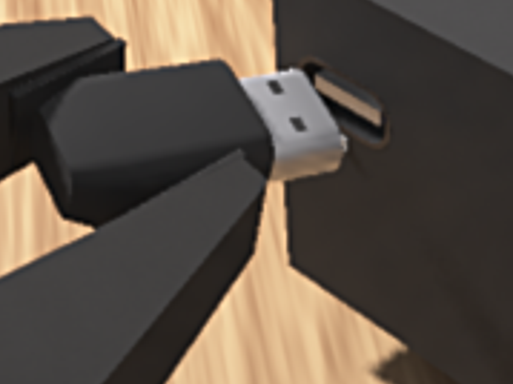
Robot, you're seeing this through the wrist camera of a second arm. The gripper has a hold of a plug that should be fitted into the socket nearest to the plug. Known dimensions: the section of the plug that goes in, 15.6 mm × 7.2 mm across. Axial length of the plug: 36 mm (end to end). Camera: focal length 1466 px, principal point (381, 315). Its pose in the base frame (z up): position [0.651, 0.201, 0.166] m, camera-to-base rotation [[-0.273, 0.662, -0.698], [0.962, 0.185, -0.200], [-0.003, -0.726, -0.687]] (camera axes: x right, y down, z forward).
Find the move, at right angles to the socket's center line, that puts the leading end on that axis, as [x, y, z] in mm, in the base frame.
[-0.4, -0.8, -0.6]
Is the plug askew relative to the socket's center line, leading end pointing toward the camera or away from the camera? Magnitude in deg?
toward, 3.3°
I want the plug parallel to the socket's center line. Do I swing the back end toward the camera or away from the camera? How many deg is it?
toward, 3.3°
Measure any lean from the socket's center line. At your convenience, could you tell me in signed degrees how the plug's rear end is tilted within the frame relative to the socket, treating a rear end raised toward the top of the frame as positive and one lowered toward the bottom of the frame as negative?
+17.7°
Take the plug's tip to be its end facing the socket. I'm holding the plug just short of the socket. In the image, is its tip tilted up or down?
Down
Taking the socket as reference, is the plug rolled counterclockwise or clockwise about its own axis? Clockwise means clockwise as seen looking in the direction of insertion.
clockwise
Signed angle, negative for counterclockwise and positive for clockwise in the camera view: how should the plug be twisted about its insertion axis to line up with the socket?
-15.0°
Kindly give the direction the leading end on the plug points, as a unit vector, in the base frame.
[-0.71, 0.68, -0.18]
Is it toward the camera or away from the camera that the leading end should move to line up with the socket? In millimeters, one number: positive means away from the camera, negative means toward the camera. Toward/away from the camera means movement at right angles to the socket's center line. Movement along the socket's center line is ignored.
+1.0
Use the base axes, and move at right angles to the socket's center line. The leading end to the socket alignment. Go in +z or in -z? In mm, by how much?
-z, 0.6 mm
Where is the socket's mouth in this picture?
(342, 102)
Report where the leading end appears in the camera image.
(315, 119)
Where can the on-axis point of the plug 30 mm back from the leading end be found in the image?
(101, 156)
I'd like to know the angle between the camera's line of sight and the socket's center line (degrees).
55.8°
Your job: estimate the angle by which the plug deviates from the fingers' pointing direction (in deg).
18.0°
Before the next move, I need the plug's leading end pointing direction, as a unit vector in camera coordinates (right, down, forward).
[0.85, -0.21, 0.48]
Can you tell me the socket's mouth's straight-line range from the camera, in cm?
19.9 cm
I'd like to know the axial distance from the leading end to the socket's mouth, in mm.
5.8 mm
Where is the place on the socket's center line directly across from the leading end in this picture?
(311, 120)
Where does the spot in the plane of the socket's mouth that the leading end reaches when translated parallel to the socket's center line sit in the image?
(347, 101)
